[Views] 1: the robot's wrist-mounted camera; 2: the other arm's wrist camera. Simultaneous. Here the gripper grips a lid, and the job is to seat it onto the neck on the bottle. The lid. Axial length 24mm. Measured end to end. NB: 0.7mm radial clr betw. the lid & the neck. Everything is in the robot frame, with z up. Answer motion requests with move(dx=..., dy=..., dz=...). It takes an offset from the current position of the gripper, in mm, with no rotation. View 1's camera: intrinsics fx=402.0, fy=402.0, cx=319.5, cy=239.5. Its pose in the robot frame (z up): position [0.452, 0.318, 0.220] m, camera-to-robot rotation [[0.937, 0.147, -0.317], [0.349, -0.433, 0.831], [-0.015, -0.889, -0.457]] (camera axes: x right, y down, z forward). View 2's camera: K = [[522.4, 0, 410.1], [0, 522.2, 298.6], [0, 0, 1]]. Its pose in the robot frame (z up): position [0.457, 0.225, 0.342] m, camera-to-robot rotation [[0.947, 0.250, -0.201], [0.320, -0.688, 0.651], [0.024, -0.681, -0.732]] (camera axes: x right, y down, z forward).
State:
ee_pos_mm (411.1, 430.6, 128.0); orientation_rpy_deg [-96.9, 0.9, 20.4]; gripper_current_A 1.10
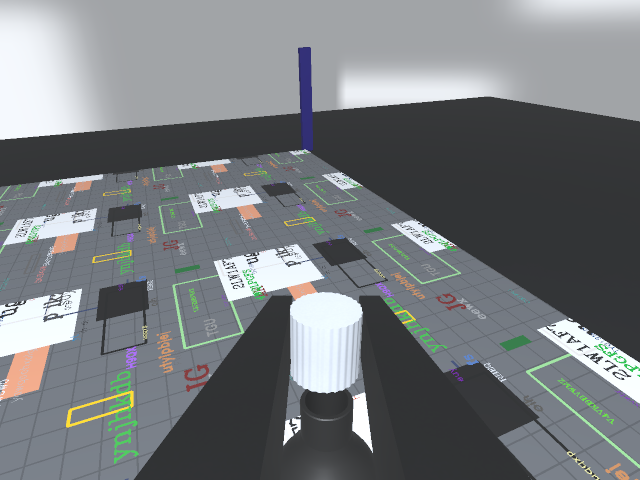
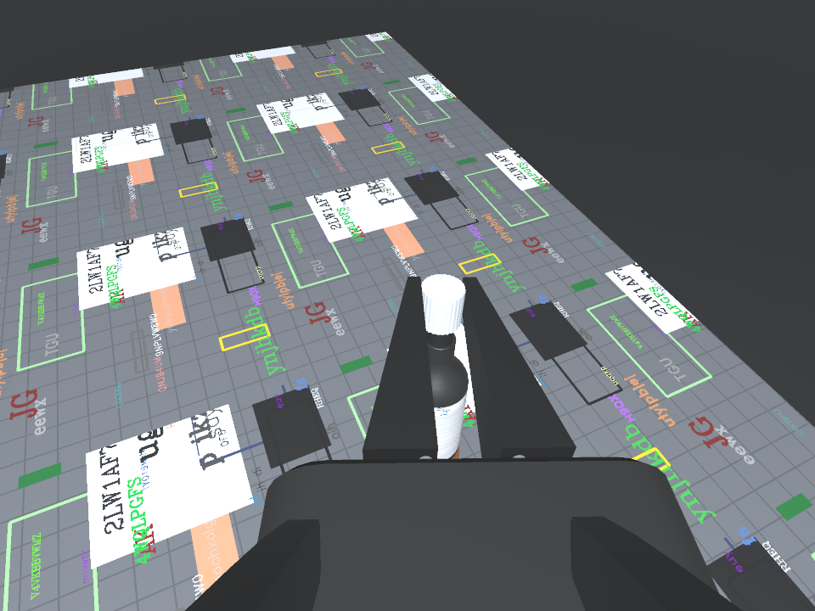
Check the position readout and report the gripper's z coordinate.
128.0 mm
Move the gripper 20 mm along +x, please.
move(dx=20.0, dy=0.0, dz=0.0)
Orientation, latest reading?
[-96.9, 0.9, 20.4]
